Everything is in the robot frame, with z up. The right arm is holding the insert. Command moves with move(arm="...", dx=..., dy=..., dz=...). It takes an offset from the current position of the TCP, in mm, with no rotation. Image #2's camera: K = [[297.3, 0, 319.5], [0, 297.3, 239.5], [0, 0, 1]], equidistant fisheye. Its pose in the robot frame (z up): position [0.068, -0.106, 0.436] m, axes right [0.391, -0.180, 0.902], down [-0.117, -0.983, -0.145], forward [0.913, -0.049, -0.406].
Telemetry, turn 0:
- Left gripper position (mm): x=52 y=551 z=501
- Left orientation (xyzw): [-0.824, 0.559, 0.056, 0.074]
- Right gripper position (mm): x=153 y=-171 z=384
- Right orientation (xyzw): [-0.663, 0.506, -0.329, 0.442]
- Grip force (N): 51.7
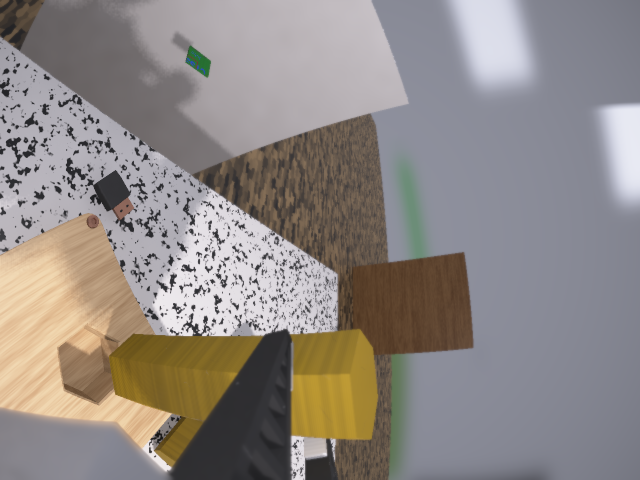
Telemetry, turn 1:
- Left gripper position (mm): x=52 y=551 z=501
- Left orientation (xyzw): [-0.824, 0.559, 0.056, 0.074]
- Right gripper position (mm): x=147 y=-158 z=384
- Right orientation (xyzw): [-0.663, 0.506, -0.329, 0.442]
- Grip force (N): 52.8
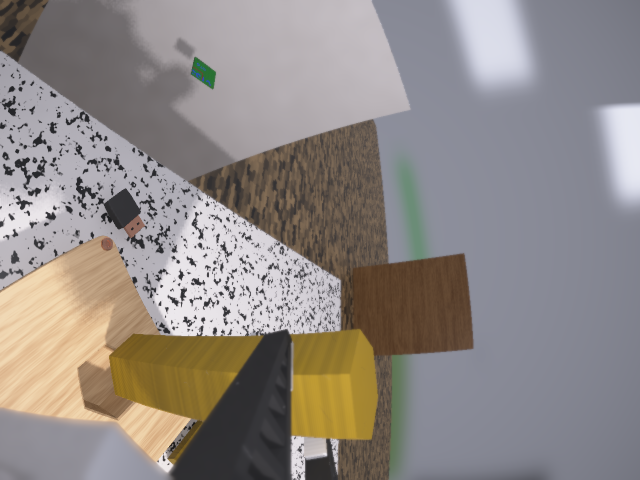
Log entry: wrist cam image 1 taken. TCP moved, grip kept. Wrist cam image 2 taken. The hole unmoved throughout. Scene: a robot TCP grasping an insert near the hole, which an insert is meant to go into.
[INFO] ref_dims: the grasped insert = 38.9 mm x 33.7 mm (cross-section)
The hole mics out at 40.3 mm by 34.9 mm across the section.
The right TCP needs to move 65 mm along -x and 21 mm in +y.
move(arm="right", dx=-65, dy=21, dz=0)
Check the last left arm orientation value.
[-0.824, 0.559, 0.056, 0.074]
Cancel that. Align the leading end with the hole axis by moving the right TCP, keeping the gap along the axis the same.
move(arm="right", dx=-15, dy=-3, dz=0)
